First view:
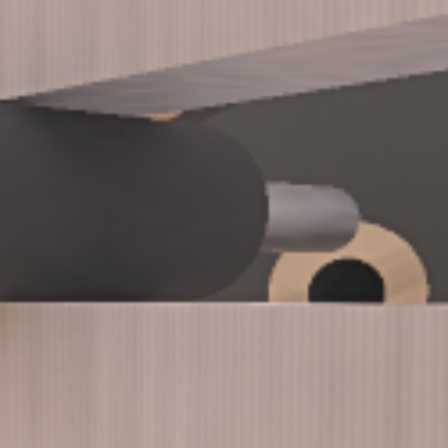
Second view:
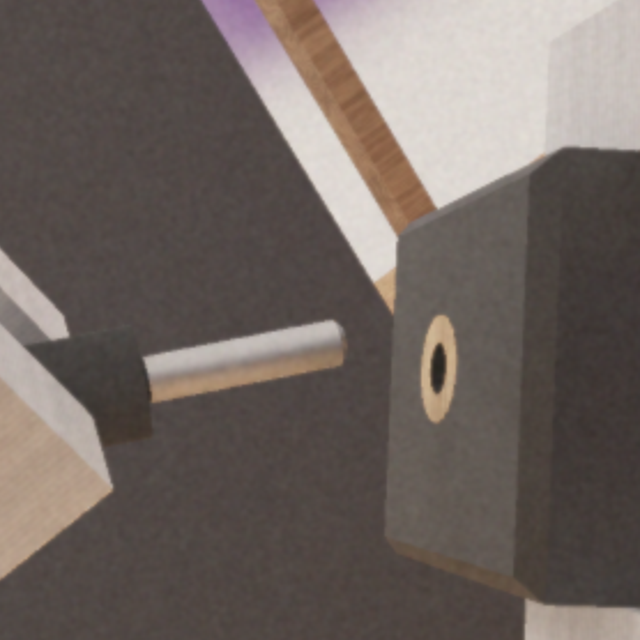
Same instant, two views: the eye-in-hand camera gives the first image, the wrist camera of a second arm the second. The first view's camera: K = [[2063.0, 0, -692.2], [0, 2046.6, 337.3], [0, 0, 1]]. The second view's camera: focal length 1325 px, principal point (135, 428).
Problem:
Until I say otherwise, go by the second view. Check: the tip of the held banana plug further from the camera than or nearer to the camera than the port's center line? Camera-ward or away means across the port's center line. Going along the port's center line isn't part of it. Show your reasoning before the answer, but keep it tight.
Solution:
The second view: tip at (342, 341), port at (438, 368)
The first view: tip at (329, 220), port at (346, 293)
Let g be the gap along the axis, d the offset away from the second view's camera, and s the offset downward in the second view
s ≈ -1.9 mm
In the second view it looks 8.3 mm out along the axis: 0.95 g + 0.31 d = 8.3
In the first view it looks 2.8 mm out along the axis: 0.22 g + 0.74 d + 0.63 s = 2.8
Solving: g = 7.7 mm, d = 3.1 mm
So: Further

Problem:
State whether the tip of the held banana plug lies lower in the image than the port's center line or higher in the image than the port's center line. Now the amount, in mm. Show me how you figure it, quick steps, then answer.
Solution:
Tip at (342, 341), port at (438, 368)
Gap along the axis ≈ 7.7 mm
Pushed straight in, it lands at (428, 345)
Its miss has a component of 22.6 px toward the top of the picture
Scale that way ≈ 11.6 px/mm
Offset = 22.6 / 11.6 = 1.9 mm
So: Higher, 1.9 mm

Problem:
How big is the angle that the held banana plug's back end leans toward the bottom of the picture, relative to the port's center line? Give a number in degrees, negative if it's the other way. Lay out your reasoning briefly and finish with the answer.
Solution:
Tip at (342, 341)
20 mm back along its center line: (117, 386)
If it were straight, that would be at (113, 331)
The difference has a component of 54.7 px toward the bottom of the picture
At about 11.68 px/mm, that's 54.7 / 11.68 = 4.7 mm
Its back end leans asin(4.7 / 20) = 14° that way, so its tip points toward the top of the picture
So: 14

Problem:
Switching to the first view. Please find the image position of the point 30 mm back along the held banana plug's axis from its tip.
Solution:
(60, 206)

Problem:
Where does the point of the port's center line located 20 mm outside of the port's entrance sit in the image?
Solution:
(266, 257)

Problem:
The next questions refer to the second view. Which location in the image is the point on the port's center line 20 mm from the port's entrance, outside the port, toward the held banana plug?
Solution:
(206, 358)

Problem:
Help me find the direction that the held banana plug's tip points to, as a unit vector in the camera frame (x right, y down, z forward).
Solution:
[0.98, -0.20, 0.08]

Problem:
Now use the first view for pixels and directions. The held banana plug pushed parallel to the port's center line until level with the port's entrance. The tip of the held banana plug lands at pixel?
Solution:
(357, 235)

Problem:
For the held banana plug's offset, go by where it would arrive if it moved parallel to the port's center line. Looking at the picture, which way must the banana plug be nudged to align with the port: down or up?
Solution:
Down

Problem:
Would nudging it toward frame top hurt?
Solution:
Yes
